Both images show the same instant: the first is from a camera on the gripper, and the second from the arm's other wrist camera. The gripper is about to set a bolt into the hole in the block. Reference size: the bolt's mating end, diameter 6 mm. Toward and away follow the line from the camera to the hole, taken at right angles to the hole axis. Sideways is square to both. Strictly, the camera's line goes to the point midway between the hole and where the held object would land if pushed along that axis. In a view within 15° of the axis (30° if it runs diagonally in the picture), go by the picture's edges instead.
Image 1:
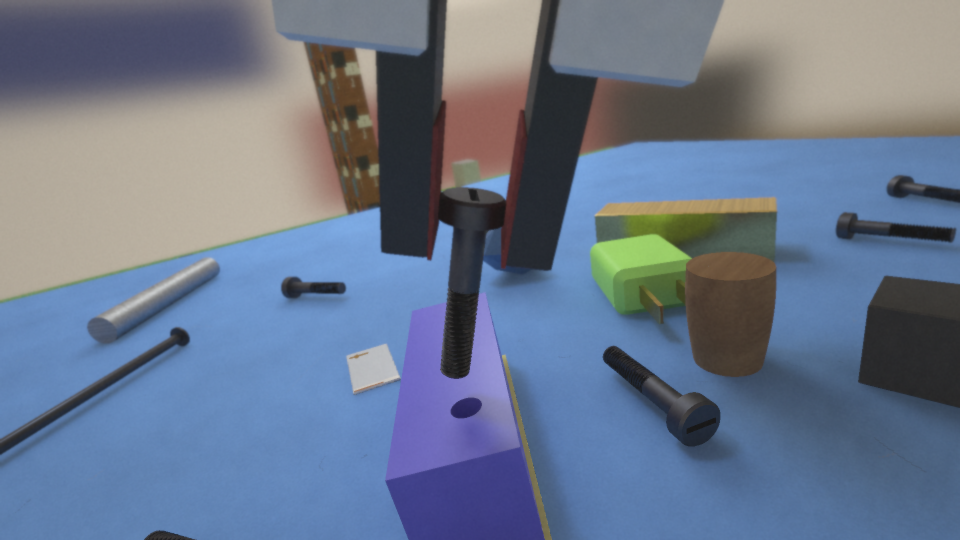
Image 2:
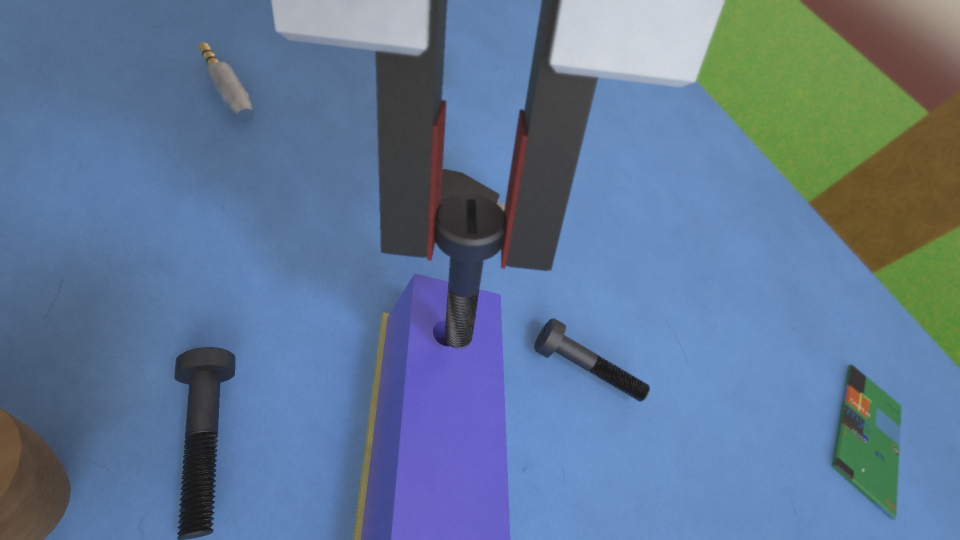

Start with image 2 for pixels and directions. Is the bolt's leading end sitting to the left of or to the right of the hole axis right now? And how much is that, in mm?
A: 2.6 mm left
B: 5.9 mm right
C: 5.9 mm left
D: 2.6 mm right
D
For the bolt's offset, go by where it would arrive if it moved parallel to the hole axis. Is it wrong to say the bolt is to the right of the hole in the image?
No
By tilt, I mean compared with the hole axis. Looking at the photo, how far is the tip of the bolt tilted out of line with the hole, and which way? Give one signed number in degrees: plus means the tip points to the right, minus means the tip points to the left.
19°
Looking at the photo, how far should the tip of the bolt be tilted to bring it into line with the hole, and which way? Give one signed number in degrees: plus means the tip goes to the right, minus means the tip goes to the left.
-19°
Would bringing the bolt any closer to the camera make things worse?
Yes
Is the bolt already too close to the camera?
Yes
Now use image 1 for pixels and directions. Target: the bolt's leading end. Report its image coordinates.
(454, 370)
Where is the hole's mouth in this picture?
(466, 407)
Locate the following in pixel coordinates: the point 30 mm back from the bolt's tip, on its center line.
(470, 225)
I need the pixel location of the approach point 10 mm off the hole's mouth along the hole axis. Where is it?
(453, 363)
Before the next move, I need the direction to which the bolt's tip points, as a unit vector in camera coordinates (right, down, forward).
[-0.11, 0.91, 0.39]
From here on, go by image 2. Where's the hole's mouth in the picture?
(445, 333)
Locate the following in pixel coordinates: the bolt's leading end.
(458, 337)
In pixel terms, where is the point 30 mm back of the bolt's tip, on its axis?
(468, 240)
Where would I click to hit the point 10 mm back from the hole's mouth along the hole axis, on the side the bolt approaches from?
(463, 313)
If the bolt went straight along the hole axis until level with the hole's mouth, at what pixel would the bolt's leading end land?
(447, 349)
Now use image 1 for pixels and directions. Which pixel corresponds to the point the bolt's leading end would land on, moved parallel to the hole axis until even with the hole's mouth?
(462, 396)
